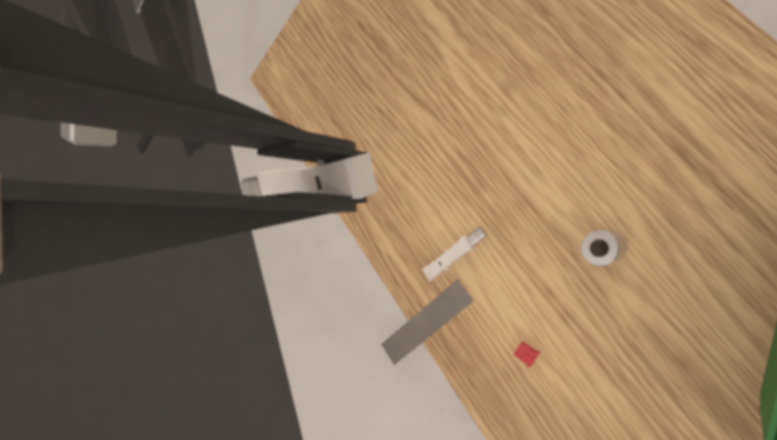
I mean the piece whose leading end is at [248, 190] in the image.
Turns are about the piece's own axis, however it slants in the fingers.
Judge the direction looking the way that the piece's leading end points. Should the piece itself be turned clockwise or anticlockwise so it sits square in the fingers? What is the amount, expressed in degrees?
Clockwise, 17°
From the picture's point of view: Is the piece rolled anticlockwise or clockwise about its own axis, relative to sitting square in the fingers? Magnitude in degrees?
Anticlockwise, 17°
